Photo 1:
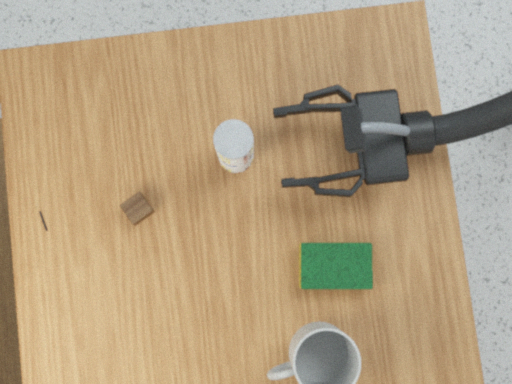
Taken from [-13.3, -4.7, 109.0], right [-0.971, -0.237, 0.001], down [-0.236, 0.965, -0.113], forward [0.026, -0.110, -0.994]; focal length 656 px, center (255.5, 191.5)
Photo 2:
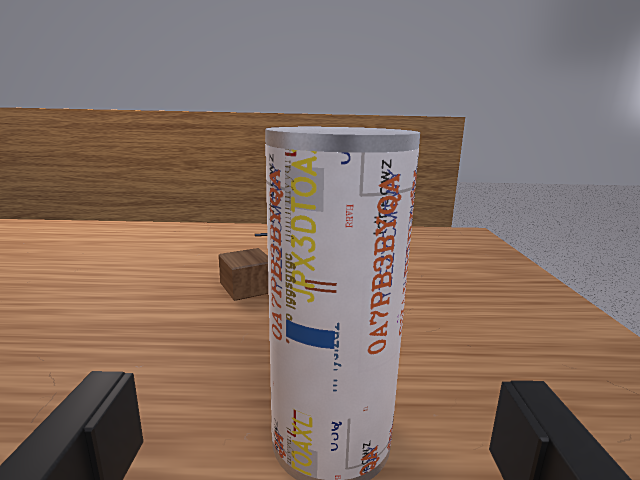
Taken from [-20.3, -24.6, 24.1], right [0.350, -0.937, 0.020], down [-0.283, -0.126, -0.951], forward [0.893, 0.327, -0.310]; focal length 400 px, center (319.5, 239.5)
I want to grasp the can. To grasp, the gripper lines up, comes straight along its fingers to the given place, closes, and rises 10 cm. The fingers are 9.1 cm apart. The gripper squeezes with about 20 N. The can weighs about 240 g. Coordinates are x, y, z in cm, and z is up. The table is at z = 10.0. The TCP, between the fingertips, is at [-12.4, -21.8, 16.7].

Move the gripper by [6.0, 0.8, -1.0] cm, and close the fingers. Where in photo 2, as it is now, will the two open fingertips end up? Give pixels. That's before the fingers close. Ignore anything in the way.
[237, 324] and [462, 329]

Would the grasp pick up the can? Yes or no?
Yes
